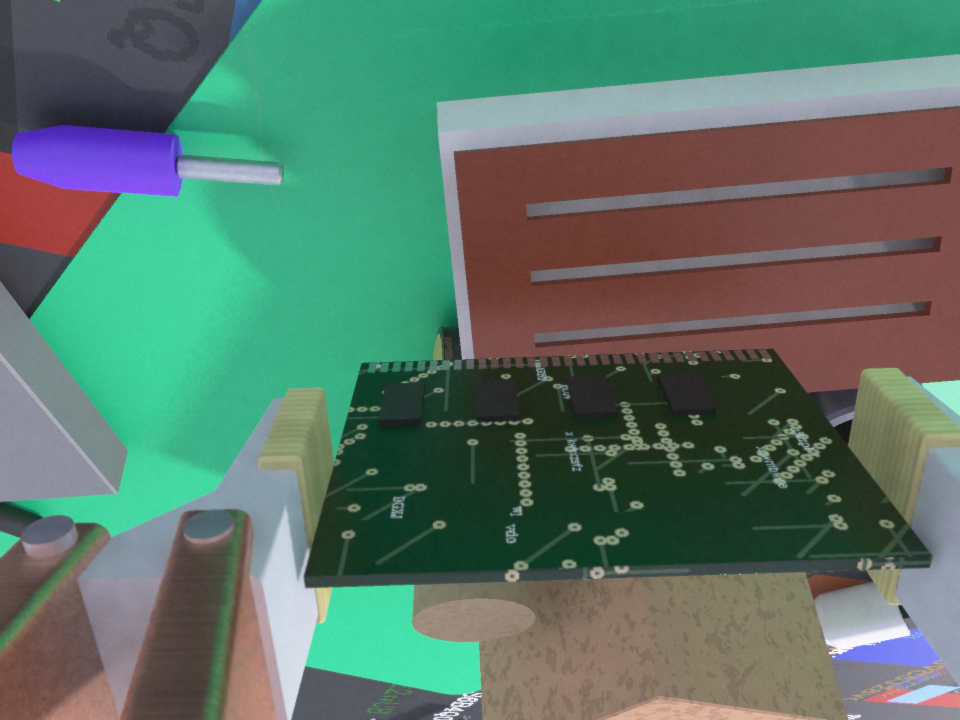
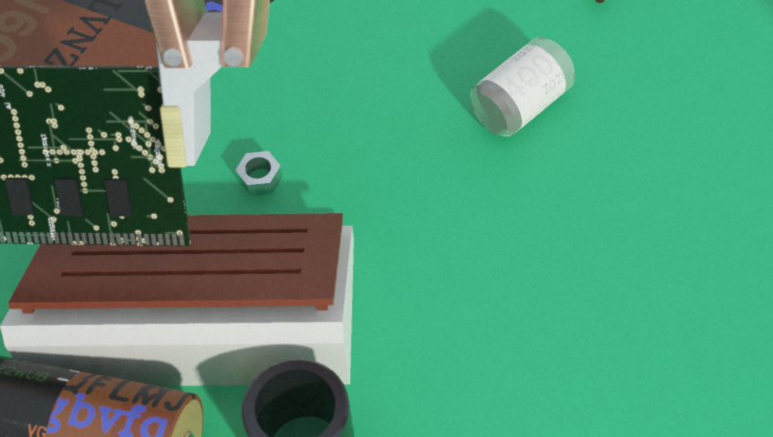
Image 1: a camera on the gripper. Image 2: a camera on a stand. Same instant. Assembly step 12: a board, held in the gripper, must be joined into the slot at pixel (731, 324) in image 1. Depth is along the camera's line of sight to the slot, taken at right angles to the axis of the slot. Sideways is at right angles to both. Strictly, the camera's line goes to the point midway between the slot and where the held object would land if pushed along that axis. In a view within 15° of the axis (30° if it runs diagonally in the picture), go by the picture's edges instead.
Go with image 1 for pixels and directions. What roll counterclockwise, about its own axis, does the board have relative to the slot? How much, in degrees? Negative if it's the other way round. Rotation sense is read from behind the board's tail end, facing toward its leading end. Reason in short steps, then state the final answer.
Across its leading end, its midline runs from (369, 366) to (764, 352)
Matched to the slot, that would run from (371, 375) to (765, 343)
So it's rolled about 3° clockwise
Answer: -3
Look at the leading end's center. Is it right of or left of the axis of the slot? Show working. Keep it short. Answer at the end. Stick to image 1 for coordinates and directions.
Leading end at (566, 359), slot at (731, 324)
Gap along the axis ≈ 9.8 mm
Pushed straight in, it lands at (561, 335)
Its miss has a component of 159.0 px left
Scale that way ≈ 5.79 px/mm
Offset = 159.0 / 5.79 = 27.5 mm
Answer: left
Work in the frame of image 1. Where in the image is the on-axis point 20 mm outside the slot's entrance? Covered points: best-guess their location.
(767, 375)
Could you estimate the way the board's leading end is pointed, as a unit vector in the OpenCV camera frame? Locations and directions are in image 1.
[-0.01, -0.43, 0.90]
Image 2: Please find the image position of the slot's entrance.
(180, 272)
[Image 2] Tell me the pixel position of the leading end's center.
(72, 243)
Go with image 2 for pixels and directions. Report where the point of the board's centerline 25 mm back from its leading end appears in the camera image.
(58, 164)
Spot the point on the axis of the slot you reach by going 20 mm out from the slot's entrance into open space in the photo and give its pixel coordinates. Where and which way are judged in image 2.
(172, 211)
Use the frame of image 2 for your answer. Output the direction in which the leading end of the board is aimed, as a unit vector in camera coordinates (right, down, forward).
[0.03, 0.87, 0.49]
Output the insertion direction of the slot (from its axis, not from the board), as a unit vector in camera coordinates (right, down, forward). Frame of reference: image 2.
[0.03, 0.87, 0.49]
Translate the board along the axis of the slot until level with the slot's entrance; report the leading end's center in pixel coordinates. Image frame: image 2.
(78, 272)
